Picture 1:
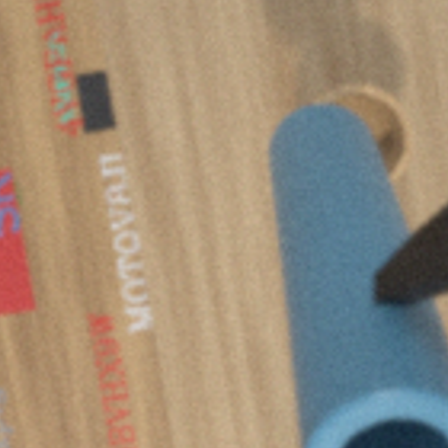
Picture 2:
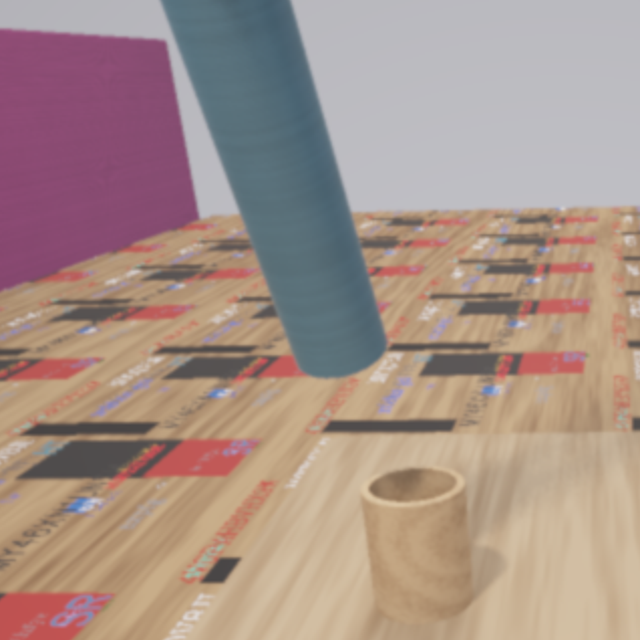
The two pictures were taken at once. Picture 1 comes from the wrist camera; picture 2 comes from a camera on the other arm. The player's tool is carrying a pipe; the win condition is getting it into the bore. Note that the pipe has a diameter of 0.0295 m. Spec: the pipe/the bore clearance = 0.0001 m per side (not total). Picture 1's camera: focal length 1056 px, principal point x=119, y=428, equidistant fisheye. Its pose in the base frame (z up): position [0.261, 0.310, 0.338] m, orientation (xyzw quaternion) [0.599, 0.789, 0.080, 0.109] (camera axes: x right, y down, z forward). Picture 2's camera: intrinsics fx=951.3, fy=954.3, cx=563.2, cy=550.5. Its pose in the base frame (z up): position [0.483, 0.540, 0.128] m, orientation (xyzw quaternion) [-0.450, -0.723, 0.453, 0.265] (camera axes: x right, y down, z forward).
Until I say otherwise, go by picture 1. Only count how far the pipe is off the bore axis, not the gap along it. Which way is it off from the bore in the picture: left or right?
Left

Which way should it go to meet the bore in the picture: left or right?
Right

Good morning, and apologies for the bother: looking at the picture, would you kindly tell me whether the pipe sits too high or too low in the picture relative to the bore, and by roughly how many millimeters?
Too low, by 5.3 mm

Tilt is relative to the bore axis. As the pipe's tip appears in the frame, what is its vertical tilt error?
Tip tilted up
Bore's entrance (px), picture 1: x=359, y=139
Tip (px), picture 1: x=322, y=155
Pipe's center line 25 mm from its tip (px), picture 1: x=331, y=190
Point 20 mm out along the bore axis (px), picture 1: x=368, y=138
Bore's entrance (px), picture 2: x=412, y=484
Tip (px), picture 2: x=341, y=350
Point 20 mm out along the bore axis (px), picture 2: x=406, y=428
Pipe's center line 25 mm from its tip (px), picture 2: x=318, y=279
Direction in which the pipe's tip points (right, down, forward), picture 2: [0.11, 0.68, 0.73]
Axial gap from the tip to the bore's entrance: 46.7 mm
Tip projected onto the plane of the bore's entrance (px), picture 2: x=359, y=487
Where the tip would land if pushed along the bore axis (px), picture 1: x=305, y=154

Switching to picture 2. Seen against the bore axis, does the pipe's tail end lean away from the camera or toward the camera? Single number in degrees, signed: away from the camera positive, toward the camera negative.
-19

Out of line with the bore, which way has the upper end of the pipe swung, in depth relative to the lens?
Toward the lens
